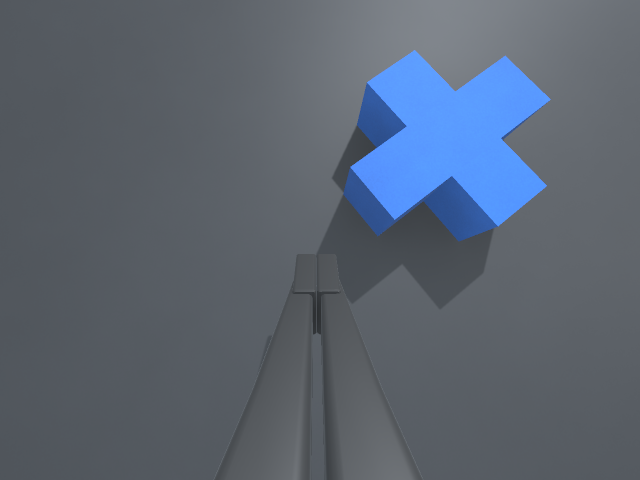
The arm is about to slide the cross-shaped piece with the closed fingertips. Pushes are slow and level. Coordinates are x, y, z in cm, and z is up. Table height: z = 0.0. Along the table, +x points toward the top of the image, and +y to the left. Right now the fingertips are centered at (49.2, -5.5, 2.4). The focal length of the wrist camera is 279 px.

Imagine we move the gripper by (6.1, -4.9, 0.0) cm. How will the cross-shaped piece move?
It slides, and turns clockwise by about 10° (seen from above).
